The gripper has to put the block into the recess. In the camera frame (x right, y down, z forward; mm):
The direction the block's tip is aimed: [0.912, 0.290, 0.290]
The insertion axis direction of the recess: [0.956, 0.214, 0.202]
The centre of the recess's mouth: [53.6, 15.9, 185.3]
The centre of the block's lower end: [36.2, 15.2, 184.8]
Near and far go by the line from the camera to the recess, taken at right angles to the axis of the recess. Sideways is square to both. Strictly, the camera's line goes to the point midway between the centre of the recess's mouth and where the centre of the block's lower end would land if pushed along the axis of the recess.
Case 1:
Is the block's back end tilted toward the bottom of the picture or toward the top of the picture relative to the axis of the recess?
up

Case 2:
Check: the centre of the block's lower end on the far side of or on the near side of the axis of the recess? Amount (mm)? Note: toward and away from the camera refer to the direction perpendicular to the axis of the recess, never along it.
far side, 3.0 mm

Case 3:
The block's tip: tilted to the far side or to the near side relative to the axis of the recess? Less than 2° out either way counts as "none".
far side

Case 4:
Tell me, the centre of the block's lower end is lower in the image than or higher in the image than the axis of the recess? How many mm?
lower, 3.1 mm
